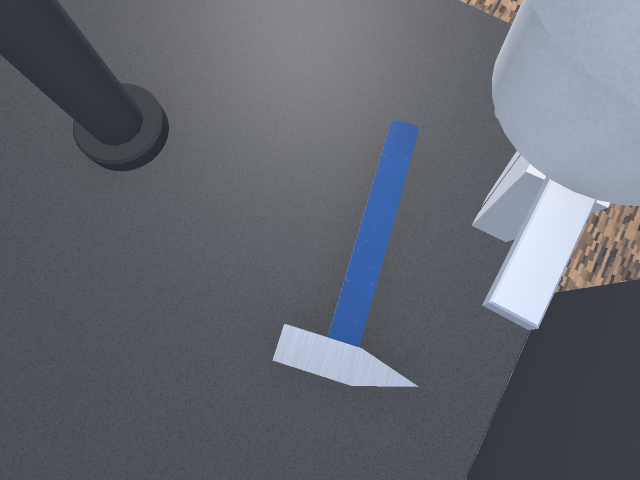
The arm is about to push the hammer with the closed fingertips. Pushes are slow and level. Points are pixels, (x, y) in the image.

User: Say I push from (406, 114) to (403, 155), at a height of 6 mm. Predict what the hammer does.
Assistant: It slides along with almost no turn.
